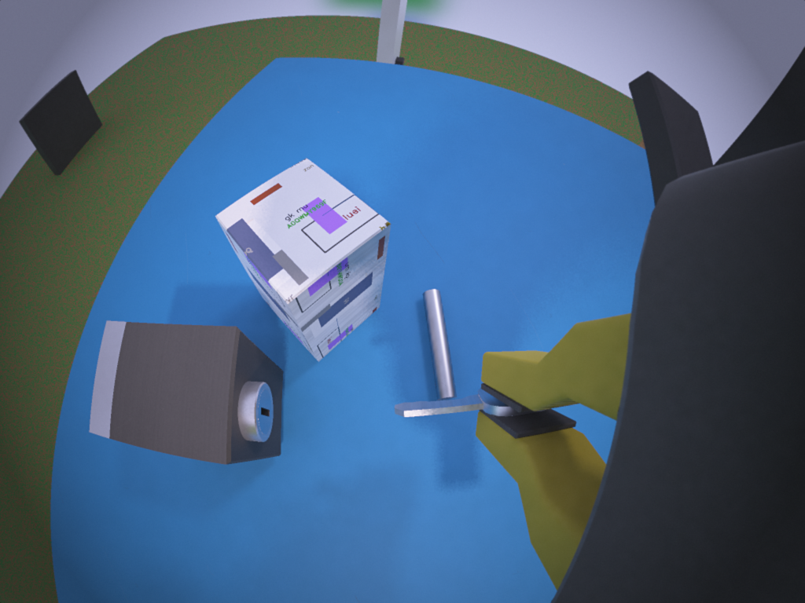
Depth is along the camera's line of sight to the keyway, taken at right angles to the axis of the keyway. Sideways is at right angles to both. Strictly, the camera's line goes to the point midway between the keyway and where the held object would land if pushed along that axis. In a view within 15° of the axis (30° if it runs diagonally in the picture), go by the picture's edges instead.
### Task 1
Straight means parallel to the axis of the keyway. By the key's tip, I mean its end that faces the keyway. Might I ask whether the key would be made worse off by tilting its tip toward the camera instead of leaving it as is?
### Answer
No
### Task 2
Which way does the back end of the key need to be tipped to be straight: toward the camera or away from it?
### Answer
The back end needs to be tipped away from the camera.
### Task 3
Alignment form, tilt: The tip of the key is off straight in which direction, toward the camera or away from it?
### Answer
The tip is off straight by 11.5° away from the camera.
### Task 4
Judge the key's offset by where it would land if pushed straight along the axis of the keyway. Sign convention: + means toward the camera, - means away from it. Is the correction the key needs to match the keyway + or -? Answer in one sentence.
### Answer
The correction is -.
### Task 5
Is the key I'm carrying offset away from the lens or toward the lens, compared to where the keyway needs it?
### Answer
It's offset toward the lens.
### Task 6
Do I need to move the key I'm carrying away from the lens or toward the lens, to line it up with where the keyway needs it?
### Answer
I need to move it away from the lens.
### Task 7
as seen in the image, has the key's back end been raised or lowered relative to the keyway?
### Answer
it's been raised.
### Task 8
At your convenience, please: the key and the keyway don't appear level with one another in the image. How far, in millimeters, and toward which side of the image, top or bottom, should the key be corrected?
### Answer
Toward the bottom, 2 mm
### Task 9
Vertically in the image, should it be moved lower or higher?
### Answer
Lower
